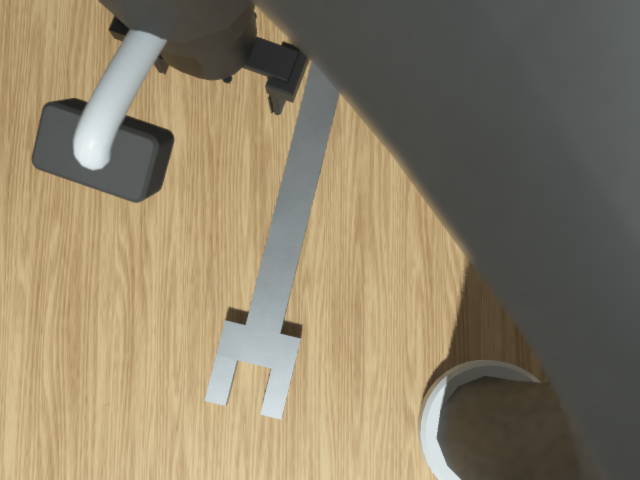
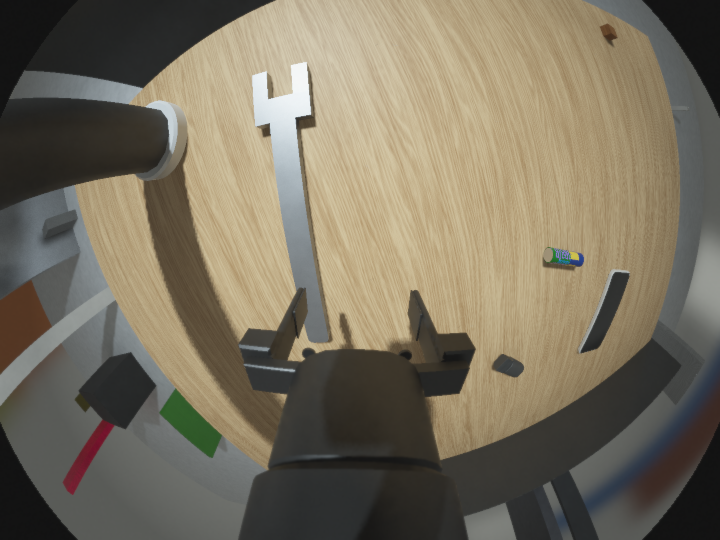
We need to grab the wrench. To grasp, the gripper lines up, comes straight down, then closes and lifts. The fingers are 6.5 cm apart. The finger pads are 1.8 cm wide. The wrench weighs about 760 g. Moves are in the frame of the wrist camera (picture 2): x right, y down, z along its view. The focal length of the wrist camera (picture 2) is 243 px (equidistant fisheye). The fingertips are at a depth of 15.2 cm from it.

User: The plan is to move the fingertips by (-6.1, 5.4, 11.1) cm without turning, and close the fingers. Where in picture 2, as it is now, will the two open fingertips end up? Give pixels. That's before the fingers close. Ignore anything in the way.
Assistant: (277, 333) and (333, 336)

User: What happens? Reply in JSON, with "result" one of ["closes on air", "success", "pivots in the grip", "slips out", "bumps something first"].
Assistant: {"result": "pivots in the grip"}

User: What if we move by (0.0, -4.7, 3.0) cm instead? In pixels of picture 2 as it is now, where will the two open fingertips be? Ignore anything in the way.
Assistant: (315, 234) and (400, 235)

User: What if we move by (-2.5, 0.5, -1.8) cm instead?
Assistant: (260, 310) and (371, 315)

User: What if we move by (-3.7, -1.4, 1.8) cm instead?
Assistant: (263, 276) and (351, 278)

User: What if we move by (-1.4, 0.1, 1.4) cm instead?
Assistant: (291, 298) and (384, 301)
